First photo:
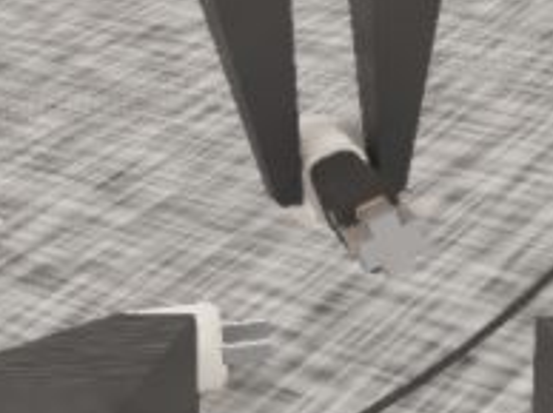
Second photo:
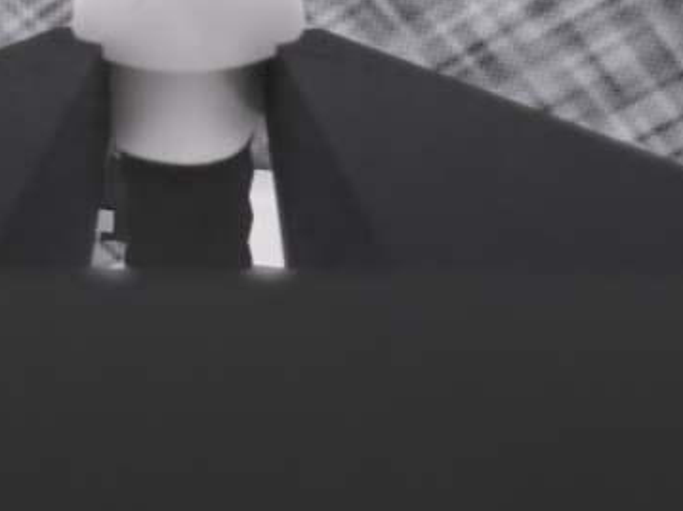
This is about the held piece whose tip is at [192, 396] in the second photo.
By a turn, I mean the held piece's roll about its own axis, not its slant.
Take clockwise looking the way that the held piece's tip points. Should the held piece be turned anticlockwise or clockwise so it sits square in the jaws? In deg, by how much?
Anticlockwise, 18 deg
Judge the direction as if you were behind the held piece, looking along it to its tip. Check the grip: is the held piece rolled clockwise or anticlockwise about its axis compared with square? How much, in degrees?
Clockwise, 18 deg
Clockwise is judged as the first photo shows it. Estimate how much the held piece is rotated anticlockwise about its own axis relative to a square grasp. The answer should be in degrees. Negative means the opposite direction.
18
